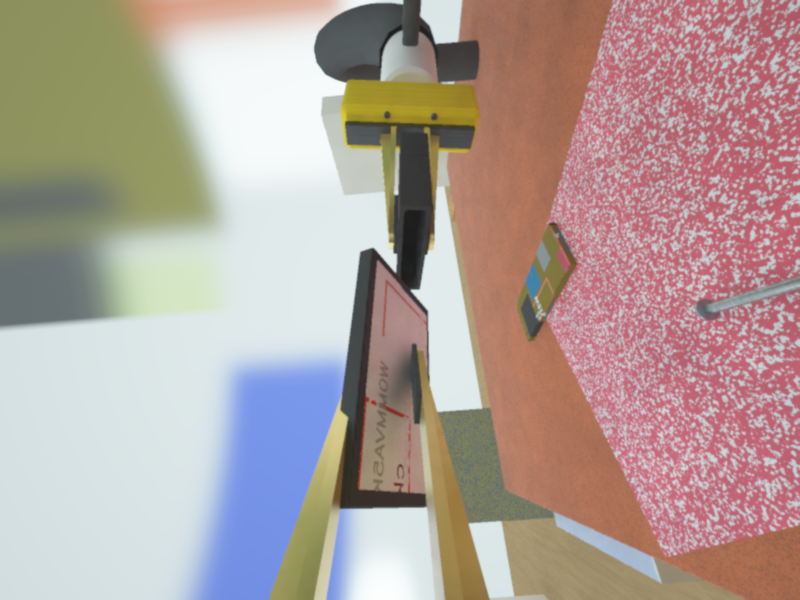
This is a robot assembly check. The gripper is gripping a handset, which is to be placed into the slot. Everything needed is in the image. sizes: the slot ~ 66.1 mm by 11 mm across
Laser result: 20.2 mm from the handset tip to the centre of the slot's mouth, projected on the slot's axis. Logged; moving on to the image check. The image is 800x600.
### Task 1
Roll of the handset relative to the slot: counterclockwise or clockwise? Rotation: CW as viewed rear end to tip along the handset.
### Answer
Counterclockwise
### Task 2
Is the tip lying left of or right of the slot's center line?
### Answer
Left
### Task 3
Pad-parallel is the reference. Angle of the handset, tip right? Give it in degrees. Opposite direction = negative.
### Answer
1
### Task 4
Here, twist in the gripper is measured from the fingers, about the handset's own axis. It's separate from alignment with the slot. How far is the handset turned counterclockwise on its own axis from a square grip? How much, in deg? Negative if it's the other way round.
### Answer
29
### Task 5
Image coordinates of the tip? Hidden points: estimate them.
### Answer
(398, 284)
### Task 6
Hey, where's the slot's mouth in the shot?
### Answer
(411, 255)
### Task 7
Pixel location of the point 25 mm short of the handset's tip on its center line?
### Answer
(396, 326)
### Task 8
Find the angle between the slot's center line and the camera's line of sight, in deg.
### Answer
50
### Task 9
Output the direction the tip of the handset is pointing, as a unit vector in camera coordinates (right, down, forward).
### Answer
[0.03, -0.85, 0.53]
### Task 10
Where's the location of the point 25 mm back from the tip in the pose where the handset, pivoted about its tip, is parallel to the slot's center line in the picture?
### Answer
(397, 327)
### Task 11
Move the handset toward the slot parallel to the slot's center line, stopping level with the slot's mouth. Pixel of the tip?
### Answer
(398, 254)
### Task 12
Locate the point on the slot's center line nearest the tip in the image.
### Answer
(411, 284)
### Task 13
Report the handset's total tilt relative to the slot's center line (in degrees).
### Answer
1
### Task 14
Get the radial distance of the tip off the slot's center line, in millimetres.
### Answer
7.0
